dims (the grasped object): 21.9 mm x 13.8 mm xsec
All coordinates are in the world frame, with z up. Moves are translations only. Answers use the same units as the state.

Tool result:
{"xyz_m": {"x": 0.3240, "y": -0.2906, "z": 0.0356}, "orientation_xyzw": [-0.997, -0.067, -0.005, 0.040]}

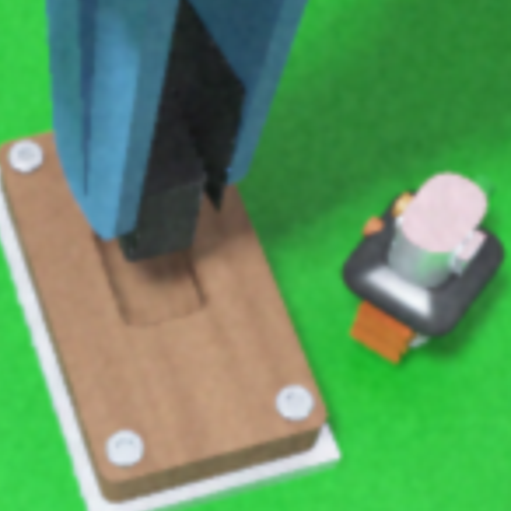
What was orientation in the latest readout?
[-0.997, -0.067, -0.005, 0.040]
